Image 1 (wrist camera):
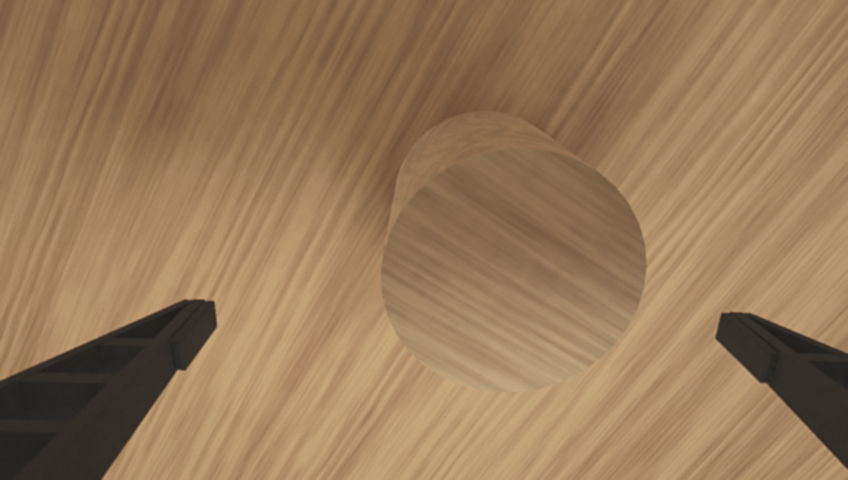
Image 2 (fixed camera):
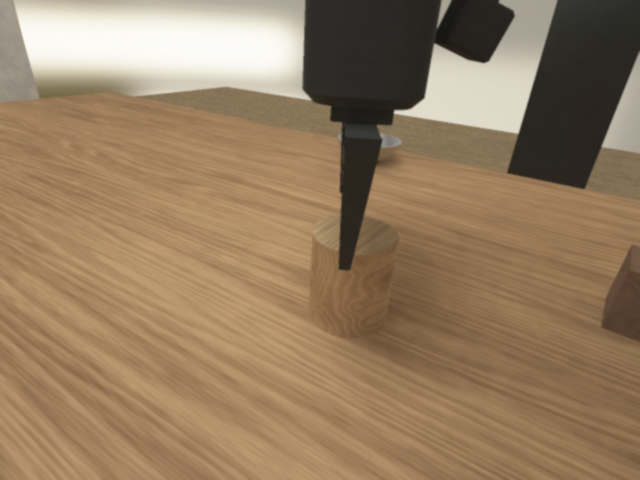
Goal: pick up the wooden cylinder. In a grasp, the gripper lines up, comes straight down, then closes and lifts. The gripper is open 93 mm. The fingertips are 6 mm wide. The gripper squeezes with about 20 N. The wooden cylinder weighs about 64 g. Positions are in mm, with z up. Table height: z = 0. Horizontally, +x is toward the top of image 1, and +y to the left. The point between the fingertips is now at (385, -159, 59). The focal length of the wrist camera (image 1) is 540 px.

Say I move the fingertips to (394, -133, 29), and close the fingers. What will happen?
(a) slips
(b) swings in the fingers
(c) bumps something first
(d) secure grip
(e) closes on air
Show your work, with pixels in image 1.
Open fingertips: (145, 217) and (546, 228)
Their height above the table: 29 mm
Way in: a finger hits the wooden cylinder at (584, 286).
Answer: c

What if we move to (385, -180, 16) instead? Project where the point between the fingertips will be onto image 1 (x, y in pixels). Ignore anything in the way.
(535, 240)
